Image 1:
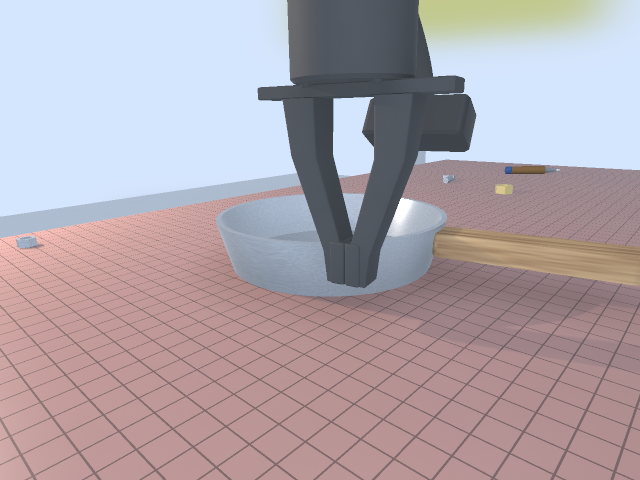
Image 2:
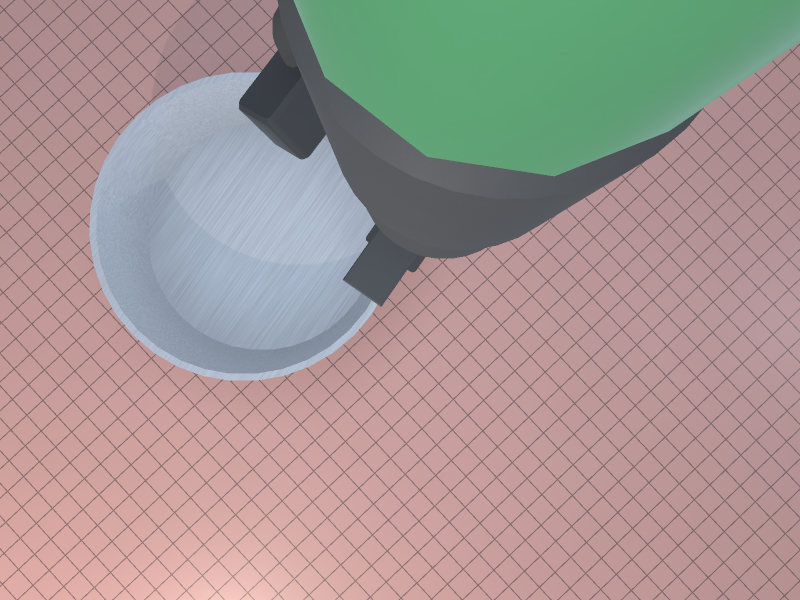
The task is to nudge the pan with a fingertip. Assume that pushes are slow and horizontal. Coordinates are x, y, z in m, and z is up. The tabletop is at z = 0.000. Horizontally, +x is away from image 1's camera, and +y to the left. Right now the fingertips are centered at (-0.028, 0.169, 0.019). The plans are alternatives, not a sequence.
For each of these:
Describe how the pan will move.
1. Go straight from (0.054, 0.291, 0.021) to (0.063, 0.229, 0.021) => It slides along with almost no turn.
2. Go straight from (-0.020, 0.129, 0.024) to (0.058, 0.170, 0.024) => It slides along with almost no turn.
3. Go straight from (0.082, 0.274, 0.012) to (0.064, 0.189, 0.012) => It slides along with almost no turn.
